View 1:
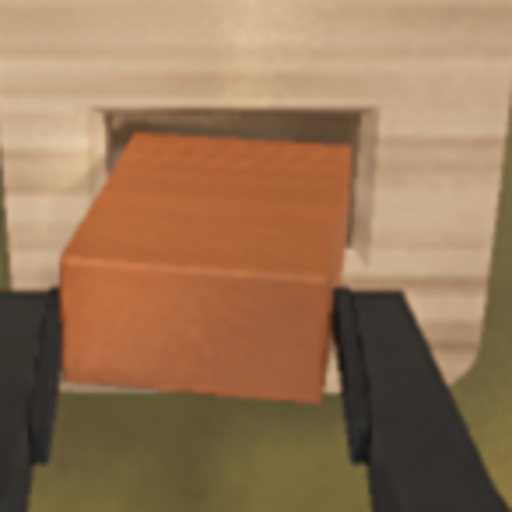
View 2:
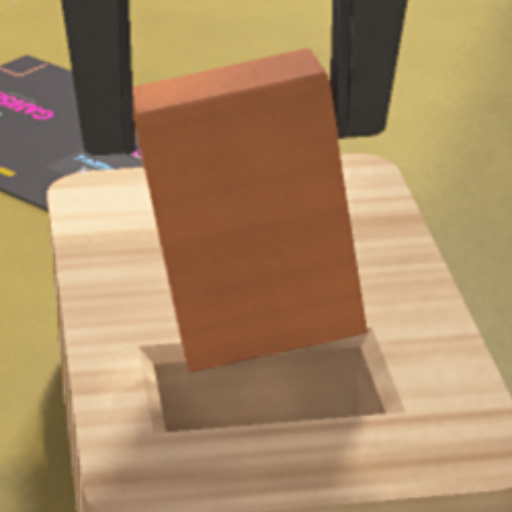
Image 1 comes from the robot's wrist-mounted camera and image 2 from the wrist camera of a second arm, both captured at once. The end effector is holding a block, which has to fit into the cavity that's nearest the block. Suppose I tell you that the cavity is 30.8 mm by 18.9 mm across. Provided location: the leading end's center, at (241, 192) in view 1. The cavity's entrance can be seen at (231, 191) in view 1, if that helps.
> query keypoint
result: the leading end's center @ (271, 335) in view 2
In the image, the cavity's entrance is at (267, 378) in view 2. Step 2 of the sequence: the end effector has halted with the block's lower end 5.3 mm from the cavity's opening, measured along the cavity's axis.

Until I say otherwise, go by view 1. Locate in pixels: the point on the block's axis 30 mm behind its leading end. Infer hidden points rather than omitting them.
(202, 301)
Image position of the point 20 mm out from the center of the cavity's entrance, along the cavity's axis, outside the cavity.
(235, 279)
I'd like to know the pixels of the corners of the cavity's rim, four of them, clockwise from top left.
(102, 121), (362, 121), (353, 256), (108, 256)
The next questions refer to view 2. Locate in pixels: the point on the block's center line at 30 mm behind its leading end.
(234, 131)
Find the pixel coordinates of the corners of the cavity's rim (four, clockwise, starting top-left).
(152, 352), (361, 335), (388, 405), (166, 424)
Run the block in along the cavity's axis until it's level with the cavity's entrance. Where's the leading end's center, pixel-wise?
(271, 367)
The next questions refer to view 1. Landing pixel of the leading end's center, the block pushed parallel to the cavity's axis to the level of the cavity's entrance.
(240, 170)
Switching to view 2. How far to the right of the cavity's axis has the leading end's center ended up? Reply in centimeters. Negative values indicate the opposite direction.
+0.05
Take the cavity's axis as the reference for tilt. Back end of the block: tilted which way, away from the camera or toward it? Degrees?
Away from the camera, 6°
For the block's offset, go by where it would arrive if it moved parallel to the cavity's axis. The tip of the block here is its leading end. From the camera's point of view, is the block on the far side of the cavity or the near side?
The far side
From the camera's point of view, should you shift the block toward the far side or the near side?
The near side
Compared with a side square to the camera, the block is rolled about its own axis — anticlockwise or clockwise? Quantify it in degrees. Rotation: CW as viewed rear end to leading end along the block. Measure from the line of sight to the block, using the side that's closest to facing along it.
anticlockwise, 4°
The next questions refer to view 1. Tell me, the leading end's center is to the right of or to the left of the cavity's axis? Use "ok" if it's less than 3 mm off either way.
ok
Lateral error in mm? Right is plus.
1.2 mm
